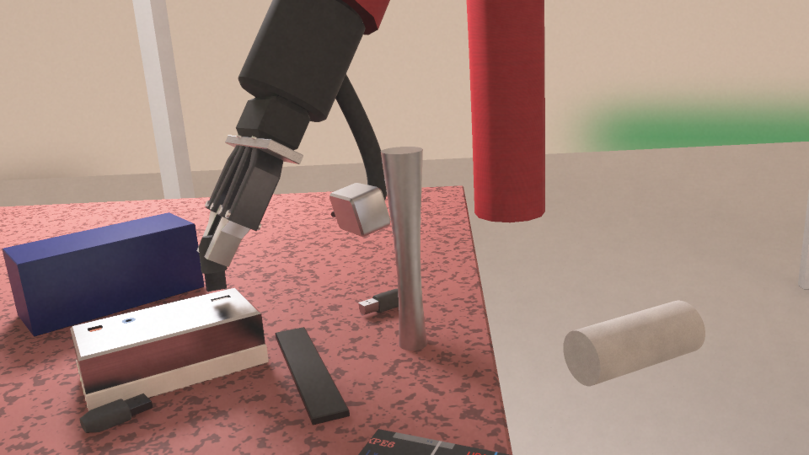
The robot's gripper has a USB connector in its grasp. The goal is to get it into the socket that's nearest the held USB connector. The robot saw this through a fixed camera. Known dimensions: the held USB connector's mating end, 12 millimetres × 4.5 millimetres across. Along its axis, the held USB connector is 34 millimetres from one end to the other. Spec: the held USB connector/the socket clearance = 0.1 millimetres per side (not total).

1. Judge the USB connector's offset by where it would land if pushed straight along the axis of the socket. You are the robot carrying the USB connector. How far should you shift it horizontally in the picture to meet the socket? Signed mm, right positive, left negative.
+2 mm
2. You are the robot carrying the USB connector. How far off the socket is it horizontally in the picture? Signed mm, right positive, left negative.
-2 mm
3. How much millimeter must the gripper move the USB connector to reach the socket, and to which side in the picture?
2 mm to the right
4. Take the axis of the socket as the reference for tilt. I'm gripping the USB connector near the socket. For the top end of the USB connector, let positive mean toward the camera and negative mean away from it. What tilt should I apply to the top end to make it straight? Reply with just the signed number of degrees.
5
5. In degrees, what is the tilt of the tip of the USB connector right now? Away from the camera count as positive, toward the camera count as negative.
-5°
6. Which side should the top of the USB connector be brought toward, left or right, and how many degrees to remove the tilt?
Left, 2°
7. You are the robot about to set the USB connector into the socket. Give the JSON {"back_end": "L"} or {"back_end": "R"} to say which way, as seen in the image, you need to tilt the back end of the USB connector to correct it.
{"back_end": "L"}
